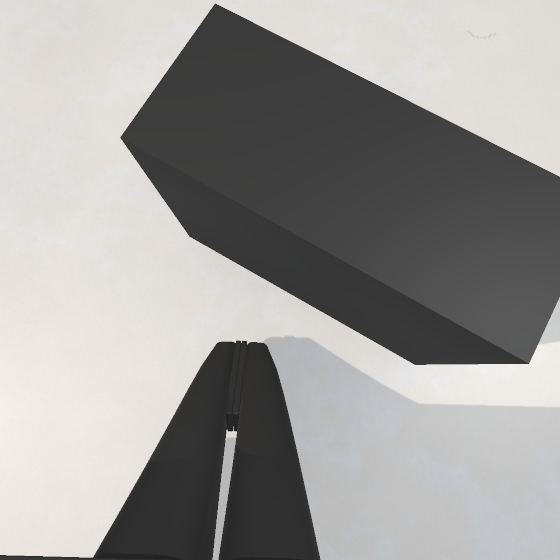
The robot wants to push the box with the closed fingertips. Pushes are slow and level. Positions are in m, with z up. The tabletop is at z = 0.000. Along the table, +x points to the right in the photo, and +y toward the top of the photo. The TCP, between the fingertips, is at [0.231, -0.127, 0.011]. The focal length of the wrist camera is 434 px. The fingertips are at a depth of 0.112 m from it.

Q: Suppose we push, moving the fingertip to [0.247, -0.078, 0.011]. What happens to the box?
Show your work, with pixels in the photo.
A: The push goes from [242, 349] to [299, 174].
In the photo, it goes mostly up.
The center of mass is at [336, 223]. Projected to the push's height, it's at [328, 244].
The push's line passes left of the center of mass.
Pushing up, left of the center of mass, turns it clockwise.
Answer: It slides, and turns clockwise by about 30° (seen from above).

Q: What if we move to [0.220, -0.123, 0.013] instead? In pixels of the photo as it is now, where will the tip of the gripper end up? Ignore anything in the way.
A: [198, 334]

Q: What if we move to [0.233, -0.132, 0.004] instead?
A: [251, 370]

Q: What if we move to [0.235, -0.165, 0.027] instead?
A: [250, 533]
